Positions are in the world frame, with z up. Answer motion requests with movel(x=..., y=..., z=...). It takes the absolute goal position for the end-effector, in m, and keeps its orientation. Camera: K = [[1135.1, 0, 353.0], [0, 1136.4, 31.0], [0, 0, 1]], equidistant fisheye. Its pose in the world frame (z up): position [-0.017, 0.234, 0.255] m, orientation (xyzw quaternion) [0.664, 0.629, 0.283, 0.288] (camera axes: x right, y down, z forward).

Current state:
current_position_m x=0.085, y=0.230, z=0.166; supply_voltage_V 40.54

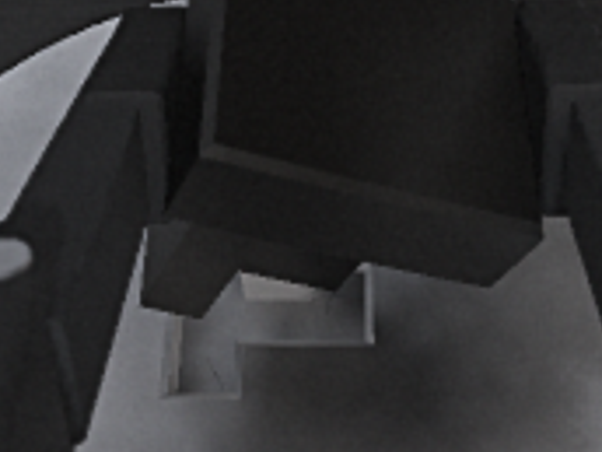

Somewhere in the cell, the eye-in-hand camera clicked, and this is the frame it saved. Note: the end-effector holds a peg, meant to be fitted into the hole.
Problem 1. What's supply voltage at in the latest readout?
40.54 V
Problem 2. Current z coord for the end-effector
0.166 m
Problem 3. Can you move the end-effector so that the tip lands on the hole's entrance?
movel(x=0.101, y=0.232, z=0.167)
